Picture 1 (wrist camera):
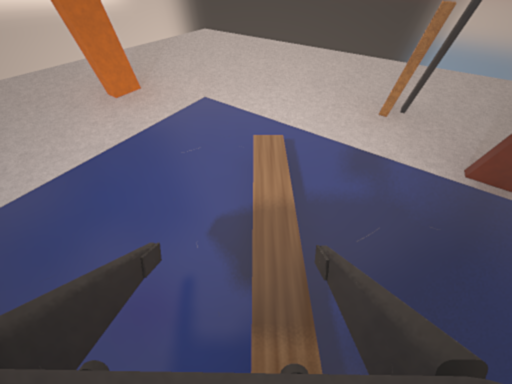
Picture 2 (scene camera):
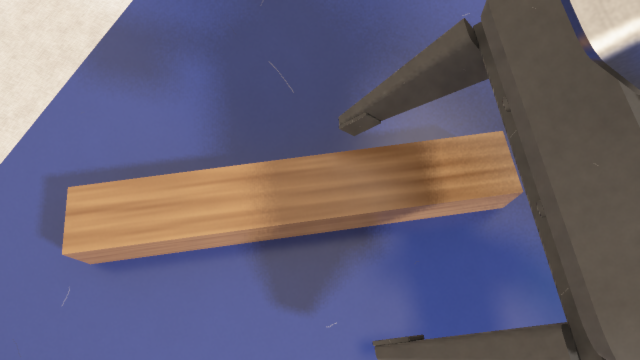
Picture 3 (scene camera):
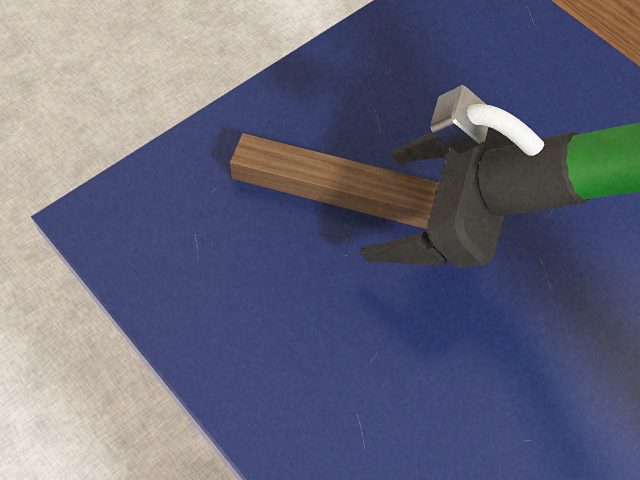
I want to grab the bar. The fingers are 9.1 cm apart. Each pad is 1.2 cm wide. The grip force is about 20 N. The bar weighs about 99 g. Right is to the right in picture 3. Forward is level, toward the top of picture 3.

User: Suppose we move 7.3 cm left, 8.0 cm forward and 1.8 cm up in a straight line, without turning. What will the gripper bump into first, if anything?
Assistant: Nothing
